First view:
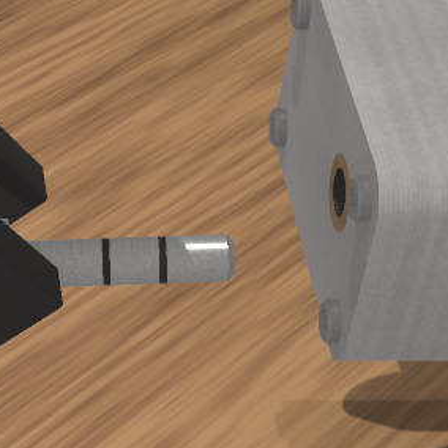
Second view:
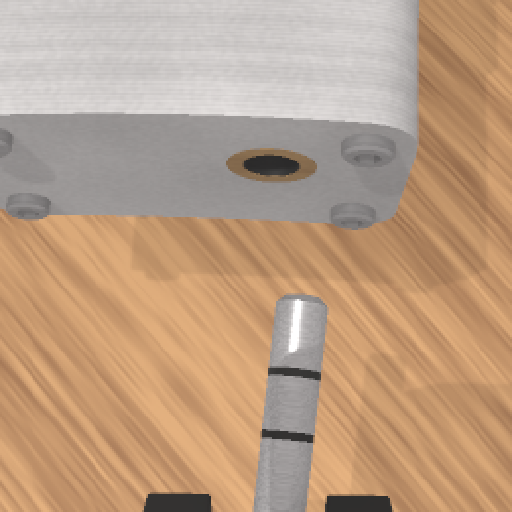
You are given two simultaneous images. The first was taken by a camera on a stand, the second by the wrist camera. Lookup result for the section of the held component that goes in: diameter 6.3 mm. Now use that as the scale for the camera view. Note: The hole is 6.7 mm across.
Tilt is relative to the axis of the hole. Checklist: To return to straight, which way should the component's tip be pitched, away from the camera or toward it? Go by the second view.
The tip should be pitched 6° away from the camera.
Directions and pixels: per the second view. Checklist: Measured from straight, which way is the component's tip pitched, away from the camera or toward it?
The tip is pitched 6° toward the camera.
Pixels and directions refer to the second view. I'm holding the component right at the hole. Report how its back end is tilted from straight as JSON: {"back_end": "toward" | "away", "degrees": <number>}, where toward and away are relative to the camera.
{"back_end": "away", "degrees": 6}
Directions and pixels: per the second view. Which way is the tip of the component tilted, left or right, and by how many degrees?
Right, 3 degrees
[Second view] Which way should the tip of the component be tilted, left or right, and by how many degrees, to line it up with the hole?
Left, 3 degrees
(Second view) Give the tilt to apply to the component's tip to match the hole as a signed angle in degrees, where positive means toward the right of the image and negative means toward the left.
-3°
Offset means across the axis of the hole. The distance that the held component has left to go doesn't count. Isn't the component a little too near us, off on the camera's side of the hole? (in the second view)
No
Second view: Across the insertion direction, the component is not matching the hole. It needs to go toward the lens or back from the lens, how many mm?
Toward the lens, 7.8 mm.
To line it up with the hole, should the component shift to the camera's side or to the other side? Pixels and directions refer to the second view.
the camera's side
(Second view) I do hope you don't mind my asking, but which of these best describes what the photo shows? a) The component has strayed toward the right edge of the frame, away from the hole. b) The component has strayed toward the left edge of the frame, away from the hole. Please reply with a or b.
a
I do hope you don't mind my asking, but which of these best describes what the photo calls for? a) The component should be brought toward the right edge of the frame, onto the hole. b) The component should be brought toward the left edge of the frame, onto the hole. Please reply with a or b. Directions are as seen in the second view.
b
